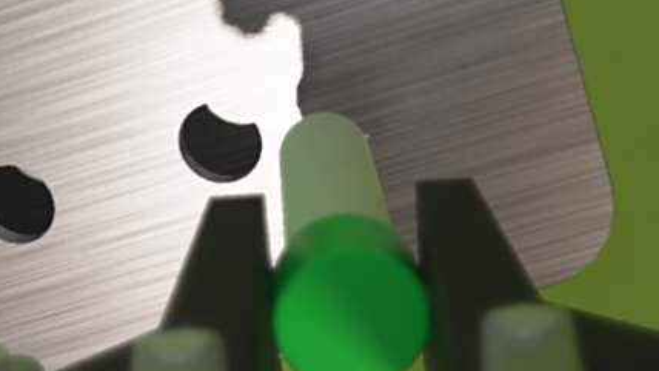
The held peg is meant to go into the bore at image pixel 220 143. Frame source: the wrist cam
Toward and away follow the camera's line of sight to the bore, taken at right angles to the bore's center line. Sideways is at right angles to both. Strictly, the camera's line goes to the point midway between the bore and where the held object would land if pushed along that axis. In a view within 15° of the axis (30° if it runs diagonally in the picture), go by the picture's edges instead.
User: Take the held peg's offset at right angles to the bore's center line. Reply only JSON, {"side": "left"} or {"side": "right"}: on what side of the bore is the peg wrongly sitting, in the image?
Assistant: {"side": "right"}
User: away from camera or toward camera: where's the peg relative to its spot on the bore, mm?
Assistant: toward camera, 10.9 mm
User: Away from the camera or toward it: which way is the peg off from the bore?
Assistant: toward
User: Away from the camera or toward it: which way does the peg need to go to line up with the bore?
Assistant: away
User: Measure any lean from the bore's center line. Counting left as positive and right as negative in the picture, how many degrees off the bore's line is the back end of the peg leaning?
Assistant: -8°
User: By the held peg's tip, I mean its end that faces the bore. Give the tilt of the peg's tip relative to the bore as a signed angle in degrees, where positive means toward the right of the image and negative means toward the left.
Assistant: -8°
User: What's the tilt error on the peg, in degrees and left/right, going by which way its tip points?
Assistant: 8° left
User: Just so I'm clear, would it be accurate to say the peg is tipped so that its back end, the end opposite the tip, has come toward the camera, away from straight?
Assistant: Yes
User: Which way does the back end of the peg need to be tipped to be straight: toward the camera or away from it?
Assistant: The back end needs to be tipped away from the camera.
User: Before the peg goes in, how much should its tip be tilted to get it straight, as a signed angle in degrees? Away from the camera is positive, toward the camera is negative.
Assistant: -5°
